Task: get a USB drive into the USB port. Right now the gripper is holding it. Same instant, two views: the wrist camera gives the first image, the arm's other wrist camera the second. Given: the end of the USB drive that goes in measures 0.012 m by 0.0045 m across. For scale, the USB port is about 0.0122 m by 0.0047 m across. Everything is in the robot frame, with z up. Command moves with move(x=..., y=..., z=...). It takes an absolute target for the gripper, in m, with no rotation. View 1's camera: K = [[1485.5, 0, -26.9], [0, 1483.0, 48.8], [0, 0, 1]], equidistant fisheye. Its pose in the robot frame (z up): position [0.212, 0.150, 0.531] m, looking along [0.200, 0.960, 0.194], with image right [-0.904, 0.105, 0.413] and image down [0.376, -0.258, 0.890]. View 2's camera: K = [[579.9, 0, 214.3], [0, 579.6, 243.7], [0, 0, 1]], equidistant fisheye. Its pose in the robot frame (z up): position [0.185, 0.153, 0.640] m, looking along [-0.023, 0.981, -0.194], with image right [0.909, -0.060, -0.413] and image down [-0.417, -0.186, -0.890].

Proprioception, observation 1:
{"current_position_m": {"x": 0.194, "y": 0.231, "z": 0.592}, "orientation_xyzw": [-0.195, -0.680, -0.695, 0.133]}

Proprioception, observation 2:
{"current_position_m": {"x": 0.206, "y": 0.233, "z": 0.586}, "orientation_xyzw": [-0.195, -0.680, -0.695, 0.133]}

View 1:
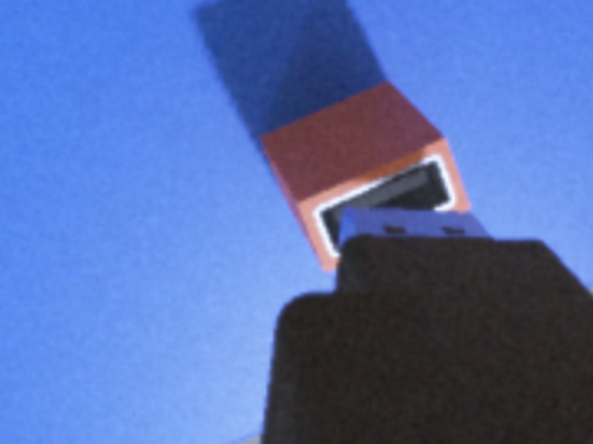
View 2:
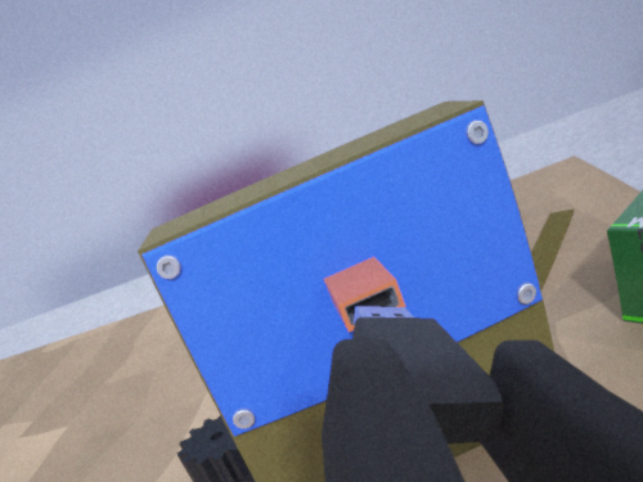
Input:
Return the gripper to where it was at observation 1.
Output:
move(x=0.194, y=0.231, z=0.592)
